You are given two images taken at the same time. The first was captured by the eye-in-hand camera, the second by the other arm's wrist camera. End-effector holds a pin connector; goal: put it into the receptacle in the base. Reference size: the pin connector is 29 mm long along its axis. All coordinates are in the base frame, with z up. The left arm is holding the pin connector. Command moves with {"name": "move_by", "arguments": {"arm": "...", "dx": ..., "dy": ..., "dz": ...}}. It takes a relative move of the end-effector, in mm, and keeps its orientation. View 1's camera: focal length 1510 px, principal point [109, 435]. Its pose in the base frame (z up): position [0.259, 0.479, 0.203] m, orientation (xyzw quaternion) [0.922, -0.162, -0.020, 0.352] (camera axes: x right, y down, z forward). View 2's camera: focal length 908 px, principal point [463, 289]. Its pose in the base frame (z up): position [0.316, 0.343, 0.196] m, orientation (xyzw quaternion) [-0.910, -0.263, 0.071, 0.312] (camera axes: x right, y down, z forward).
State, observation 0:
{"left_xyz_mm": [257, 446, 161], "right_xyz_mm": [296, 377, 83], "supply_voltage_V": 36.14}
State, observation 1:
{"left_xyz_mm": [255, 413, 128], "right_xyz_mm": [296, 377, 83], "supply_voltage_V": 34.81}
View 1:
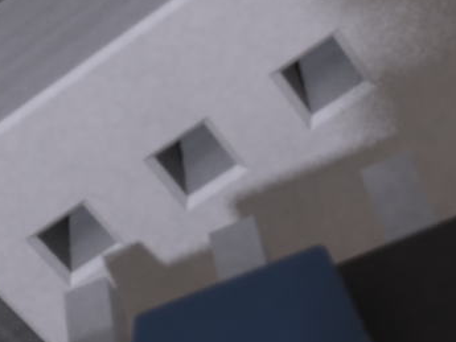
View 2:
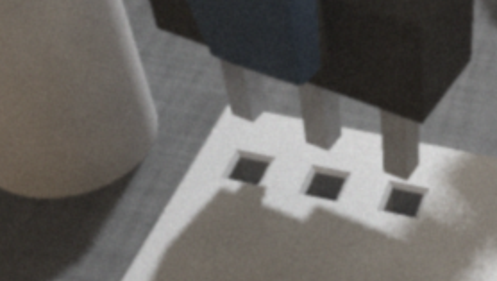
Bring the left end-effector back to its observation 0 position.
{"name": "move_by", "arguments": {"arm": "left", "dx": 2, "dy": 33, "dz": 33}}

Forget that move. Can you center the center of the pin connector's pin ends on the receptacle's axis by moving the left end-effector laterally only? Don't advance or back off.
{"name": "move_by", "arguments": {"arm": "left", "dx": -2, "dy": 1, "dz": 0}}

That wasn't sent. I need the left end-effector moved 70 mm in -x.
{"name": "move_by", "arguments": {"arm": "left", "dx": -70, "dy": 0, "dz": 0}}
